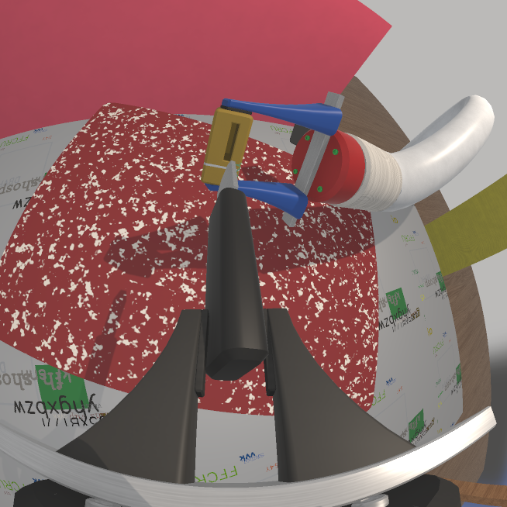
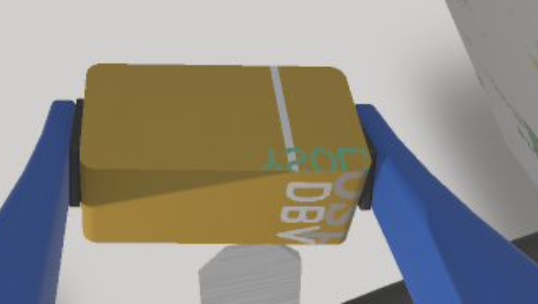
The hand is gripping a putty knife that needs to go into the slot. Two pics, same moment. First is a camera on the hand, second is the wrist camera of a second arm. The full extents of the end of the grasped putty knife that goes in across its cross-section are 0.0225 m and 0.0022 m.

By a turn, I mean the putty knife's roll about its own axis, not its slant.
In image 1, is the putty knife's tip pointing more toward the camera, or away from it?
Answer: Away
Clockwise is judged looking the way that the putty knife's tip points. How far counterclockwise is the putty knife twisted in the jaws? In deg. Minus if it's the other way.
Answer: -22
